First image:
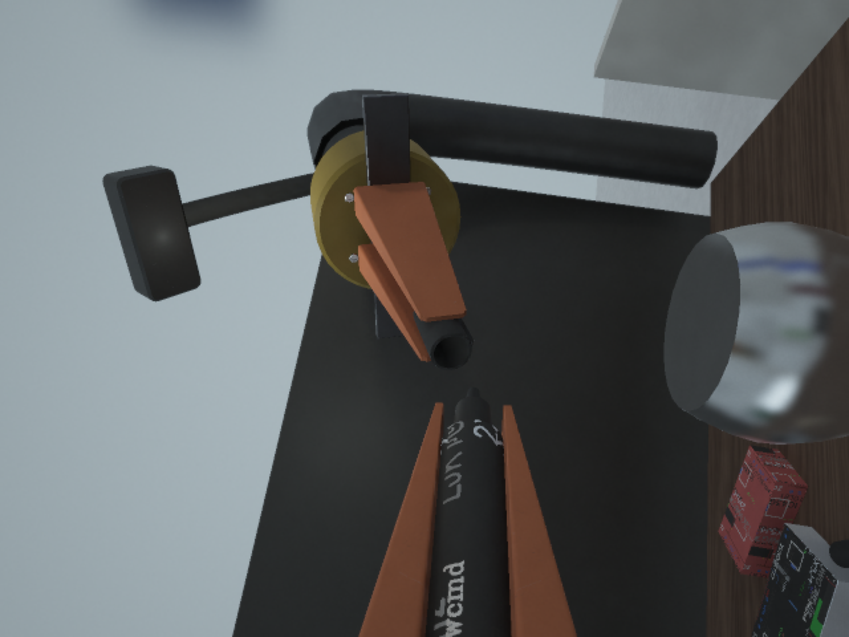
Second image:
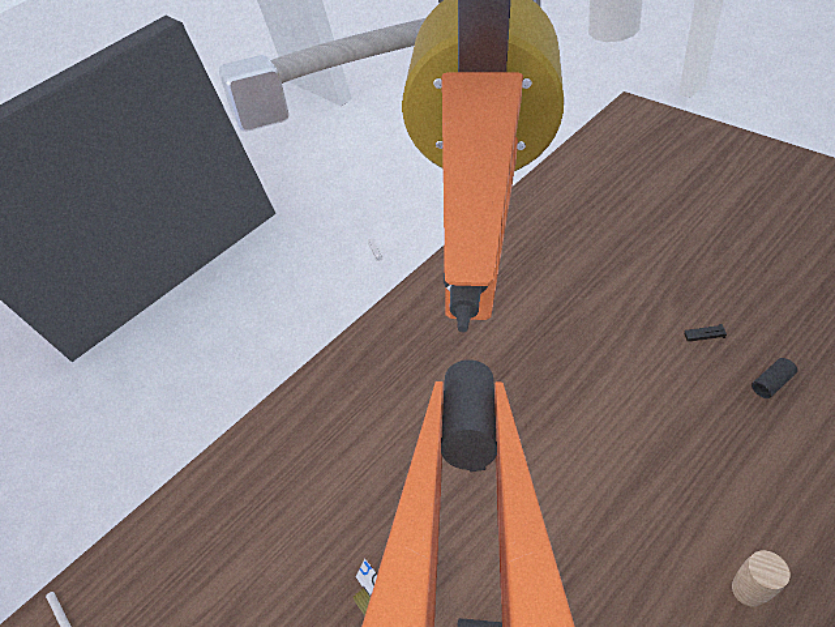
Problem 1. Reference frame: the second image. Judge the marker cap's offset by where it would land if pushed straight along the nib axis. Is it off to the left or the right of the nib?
right
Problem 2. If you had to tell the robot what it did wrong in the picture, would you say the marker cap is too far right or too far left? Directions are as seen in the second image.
I'd say it's too far right.
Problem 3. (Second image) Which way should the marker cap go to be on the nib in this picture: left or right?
left
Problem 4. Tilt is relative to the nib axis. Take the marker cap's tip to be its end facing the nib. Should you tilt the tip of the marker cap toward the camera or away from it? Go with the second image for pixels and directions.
toward
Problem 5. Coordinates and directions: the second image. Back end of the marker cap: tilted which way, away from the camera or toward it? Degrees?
Toward the camera, 17°
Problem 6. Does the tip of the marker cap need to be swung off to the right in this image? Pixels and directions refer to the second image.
Yes.
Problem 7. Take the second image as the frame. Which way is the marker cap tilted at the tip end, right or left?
Left
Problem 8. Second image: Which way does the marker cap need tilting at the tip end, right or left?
Right
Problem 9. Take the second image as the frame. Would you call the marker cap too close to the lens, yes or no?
Yes
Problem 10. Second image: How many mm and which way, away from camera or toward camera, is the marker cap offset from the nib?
8.1 mm toward the camera.
